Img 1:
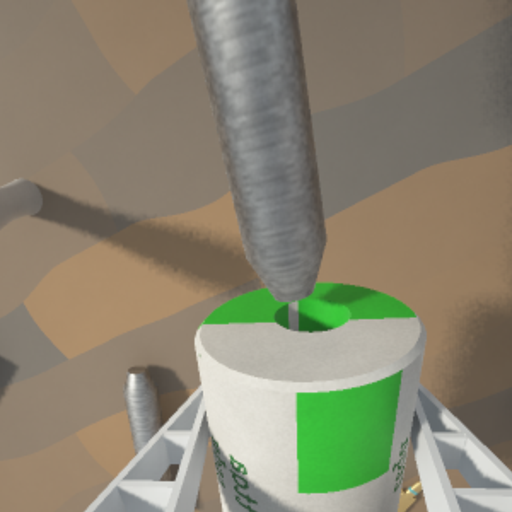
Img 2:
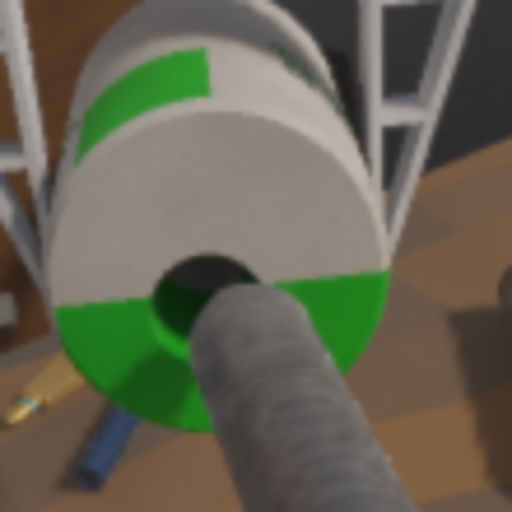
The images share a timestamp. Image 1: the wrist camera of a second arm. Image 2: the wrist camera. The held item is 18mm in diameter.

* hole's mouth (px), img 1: (311, 314)
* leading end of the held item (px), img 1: (294, 293)
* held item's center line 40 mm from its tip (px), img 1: (257, 92)
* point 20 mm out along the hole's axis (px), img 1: (312, 230)
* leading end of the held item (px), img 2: (235, 313)
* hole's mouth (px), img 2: (208, 311)
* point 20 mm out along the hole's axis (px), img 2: (211, 370)
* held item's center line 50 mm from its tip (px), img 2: (316, 489)
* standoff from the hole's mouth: 6.6 mm
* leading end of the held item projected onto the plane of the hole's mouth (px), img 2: (234, 295)
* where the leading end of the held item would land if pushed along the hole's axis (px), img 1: (294, 319)

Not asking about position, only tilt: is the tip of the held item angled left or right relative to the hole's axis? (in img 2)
left

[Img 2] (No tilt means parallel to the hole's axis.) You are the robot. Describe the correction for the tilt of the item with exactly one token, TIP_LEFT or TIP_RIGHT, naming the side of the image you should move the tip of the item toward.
TIP_RIGHT

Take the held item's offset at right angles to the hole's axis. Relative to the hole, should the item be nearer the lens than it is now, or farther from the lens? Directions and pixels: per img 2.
Farther

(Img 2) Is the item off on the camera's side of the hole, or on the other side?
the camera's side

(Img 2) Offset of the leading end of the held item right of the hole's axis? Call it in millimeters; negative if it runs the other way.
4.1

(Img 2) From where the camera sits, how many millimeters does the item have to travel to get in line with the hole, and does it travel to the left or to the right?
4.1 mm, to the left

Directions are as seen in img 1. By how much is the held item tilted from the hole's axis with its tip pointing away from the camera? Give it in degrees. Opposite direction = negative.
-1

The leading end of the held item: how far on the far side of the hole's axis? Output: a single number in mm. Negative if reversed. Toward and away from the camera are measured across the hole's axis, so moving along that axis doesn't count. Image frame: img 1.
-2.1
